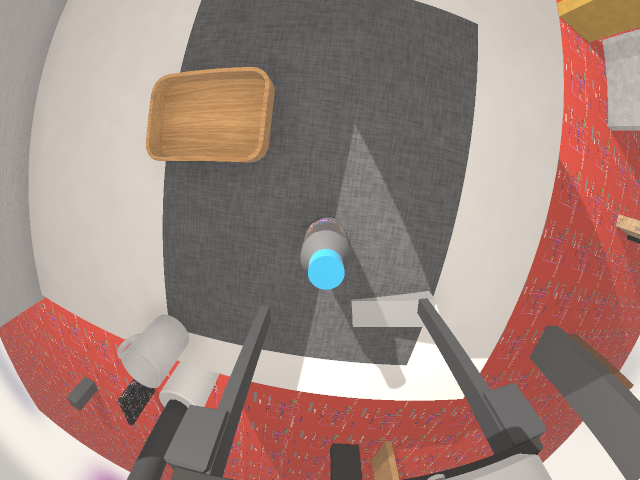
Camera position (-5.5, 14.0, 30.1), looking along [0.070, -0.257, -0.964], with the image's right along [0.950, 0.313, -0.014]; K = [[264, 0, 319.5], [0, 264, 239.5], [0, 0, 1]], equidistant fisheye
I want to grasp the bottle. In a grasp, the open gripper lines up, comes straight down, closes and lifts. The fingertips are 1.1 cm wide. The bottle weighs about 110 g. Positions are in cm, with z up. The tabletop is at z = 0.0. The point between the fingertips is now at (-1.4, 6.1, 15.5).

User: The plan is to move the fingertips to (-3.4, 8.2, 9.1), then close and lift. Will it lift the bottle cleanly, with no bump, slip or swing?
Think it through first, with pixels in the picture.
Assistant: Open fingertips: (267, 246) and (383, 241)
Their height above the table: 9.1 cm
Way in: clear.
The fingers overlap it by 2.4 cm from their tips.
They meet a corner or a slope.
That's too steep for friction to hold.
Answer: No
